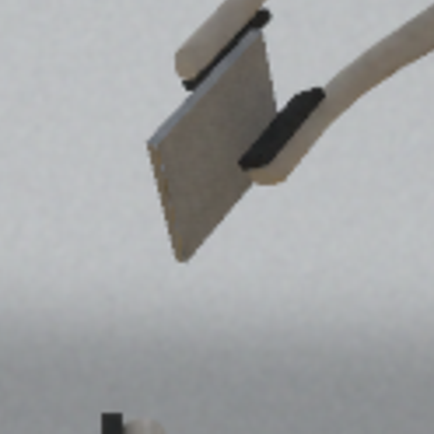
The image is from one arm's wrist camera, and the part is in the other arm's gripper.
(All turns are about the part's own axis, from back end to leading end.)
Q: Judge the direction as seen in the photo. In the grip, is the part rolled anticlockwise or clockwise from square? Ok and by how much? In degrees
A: clockwise, 28.3°
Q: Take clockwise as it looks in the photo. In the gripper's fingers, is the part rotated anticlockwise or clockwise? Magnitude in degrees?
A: clockwise, 28.3°
